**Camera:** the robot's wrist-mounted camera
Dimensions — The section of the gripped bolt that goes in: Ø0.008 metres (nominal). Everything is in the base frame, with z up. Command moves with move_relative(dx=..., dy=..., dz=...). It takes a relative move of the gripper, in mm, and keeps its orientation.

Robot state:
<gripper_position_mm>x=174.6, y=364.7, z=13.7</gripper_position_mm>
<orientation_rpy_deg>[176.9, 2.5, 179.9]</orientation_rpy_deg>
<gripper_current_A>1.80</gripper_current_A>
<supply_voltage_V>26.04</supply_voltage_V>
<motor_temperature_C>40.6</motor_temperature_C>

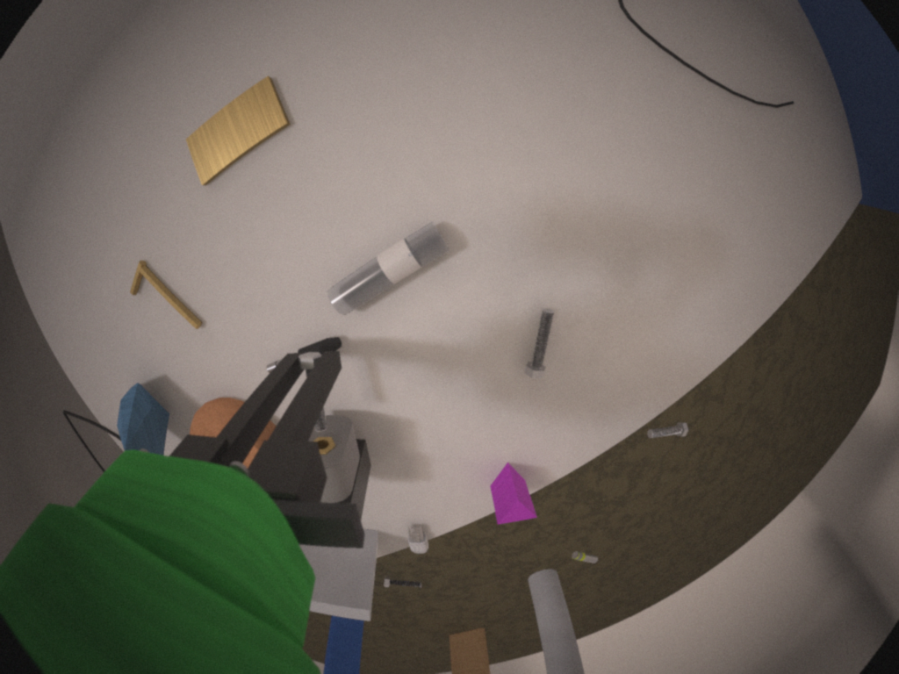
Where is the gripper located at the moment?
x=174.6, y=364.7, z=13.7
